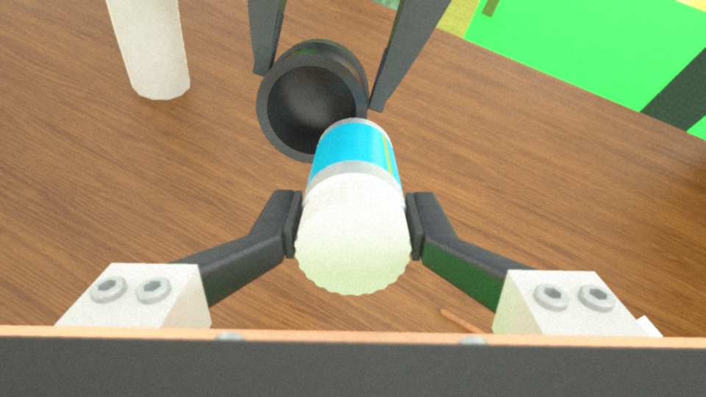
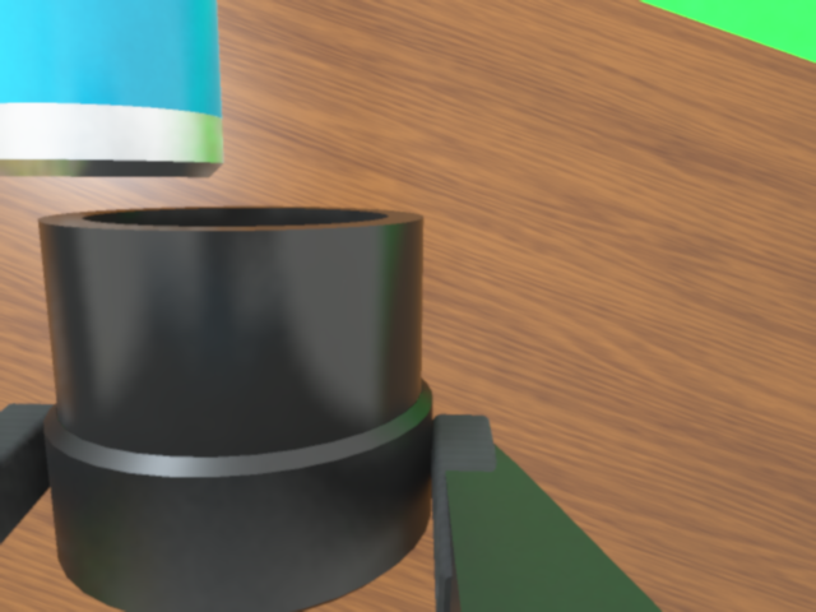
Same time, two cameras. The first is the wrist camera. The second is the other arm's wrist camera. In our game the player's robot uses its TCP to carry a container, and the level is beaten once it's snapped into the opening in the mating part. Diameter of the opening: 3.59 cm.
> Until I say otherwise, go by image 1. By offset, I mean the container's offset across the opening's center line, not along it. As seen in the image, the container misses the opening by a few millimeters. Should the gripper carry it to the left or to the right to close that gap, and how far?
To the left, 19.9 mm
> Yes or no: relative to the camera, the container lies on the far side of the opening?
Yes
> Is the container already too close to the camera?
No
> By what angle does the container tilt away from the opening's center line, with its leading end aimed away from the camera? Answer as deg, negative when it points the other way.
0
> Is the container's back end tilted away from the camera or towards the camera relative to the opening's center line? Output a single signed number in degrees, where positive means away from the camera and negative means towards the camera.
0
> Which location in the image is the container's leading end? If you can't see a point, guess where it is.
(354, 153)
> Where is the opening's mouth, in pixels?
(311, 112)
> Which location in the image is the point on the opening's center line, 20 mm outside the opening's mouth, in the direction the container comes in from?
(305, 128)
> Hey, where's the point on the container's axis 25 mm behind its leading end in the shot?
(354, 180)
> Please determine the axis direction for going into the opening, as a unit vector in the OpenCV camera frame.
[0.01, -0.49, 0.87]
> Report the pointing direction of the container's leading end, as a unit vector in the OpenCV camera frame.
[0.01, -0.49, 0.87]
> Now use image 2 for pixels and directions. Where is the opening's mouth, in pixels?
(243, 215)
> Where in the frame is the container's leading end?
(107, 176)
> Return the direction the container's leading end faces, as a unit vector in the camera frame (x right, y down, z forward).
[-0.01, 0.98, 0.19]
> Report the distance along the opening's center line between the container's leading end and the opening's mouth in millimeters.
4.4 mm
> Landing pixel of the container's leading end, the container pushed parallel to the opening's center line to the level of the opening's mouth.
(110, 209)
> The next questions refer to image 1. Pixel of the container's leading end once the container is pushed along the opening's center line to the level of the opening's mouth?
(354, 149)
